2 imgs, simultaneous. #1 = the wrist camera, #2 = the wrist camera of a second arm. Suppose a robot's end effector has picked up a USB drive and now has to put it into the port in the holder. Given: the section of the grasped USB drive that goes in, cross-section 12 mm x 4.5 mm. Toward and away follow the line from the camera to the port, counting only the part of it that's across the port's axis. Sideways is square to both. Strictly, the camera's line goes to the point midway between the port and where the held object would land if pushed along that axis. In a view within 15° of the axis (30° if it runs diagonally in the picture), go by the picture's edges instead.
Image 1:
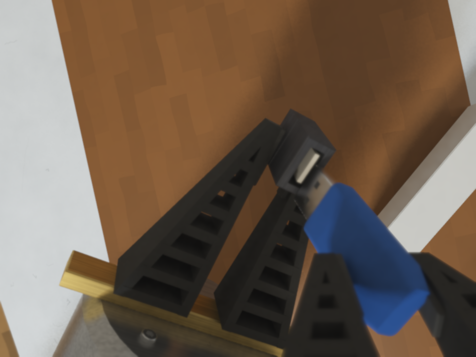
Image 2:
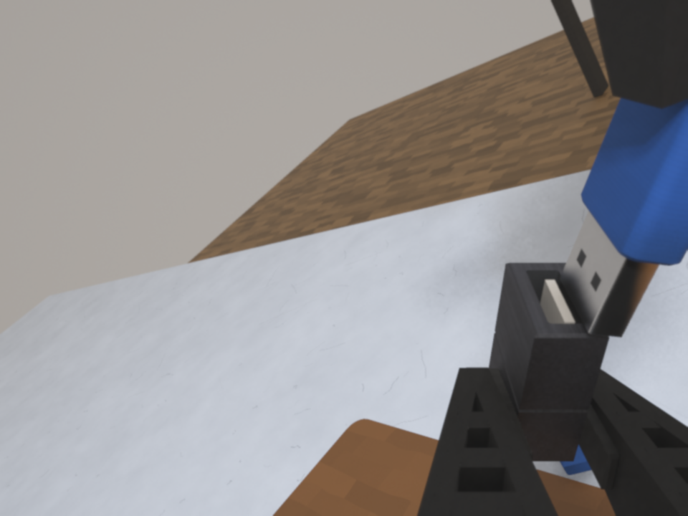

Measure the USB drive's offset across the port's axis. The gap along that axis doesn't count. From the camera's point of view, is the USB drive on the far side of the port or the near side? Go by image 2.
The near side
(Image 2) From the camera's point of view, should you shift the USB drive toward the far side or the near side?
The far side
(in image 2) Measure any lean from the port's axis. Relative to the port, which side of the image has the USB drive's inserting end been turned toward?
Left
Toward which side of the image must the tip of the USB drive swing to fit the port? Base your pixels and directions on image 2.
Right
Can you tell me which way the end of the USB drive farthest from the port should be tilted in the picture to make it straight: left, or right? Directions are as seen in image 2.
Left
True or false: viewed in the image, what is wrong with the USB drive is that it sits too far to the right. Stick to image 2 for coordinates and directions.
True
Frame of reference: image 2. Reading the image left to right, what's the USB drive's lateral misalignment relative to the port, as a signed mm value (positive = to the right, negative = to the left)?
+5 mm
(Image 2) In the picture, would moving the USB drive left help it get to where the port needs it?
Yes
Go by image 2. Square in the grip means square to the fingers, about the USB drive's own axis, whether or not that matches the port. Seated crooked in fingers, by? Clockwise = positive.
+30°
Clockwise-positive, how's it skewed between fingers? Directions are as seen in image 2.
+30°
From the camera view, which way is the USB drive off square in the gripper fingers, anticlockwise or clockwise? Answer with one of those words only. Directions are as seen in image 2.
clockwise
